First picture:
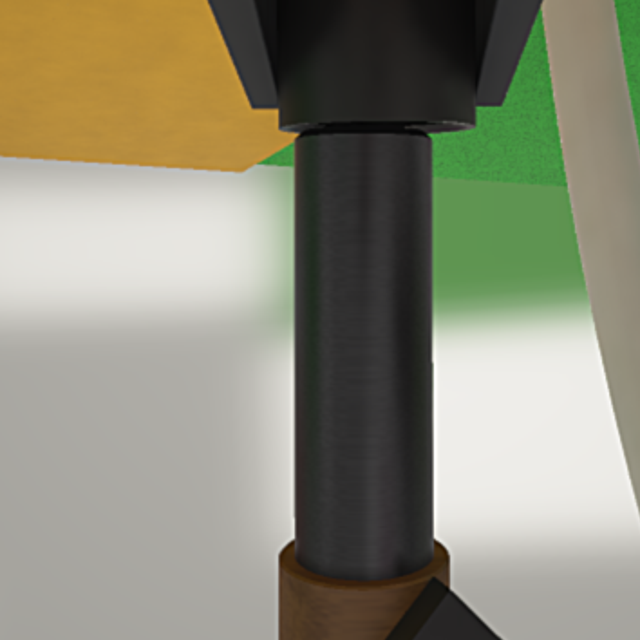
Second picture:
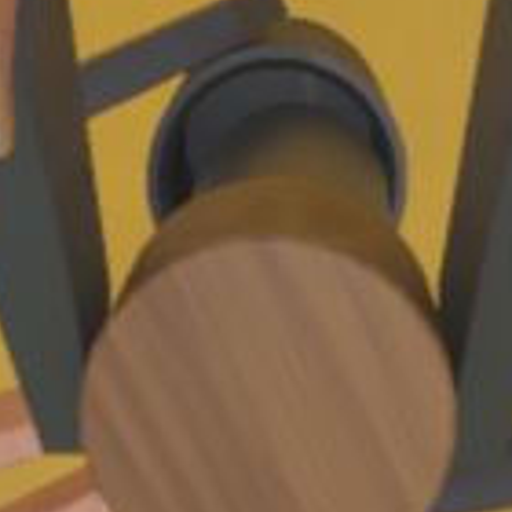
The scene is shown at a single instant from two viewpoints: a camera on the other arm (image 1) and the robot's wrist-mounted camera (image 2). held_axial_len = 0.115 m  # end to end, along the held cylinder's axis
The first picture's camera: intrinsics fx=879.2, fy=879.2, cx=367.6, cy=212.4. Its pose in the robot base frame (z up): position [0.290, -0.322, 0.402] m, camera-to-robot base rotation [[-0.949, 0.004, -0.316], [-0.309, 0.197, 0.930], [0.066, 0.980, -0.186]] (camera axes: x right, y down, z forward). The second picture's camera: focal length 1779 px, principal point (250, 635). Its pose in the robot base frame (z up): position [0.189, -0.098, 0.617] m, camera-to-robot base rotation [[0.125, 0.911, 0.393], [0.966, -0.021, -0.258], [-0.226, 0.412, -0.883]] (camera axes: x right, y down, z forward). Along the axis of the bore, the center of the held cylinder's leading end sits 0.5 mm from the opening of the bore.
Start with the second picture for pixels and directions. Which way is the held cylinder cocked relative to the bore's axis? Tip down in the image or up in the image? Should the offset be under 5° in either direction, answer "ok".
ok

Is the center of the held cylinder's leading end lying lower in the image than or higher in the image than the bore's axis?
Lower

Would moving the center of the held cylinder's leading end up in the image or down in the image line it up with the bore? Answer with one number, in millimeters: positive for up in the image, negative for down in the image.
2.0

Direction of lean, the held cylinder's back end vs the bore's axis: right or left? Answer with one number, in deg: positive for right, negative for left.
-1
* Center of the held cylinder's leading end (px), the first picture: (363, 132)
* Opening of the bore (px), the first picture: (377, 128)
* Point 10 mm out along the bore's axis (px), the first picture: (377, 178)
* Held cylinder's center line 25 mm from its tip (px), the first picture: (363, 255)
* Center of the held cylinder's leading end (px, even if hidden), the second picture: (292, 197)
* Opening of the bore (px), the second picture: (276, 183)
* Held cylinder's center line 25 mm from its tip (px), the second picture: (289, 230)
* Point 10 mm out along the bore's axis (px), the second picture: (276, 194)
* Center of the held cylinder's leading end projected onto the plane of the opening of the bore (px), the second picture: (292, 196)
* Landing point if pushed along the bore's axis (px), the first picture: (363, 129)

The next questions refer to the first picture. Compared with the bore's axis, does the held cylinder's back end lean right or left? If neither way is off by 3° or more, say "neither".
neither

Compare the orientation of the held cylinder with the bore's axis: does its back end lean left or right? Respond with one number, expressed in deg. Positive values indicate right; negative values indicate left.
0

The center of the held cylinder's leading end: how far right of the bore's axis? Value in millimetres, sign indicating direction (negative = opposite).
-2.8

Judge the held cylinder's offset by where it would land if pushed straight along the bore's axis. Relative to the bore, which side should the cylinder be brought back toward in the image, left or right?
Right

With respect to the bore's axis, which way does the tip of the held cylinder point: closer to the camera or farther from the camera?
Farther

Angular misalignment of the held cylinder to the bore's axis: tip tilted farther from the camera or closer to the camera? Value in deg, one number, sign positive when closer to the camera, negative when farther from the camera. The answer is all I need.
-2
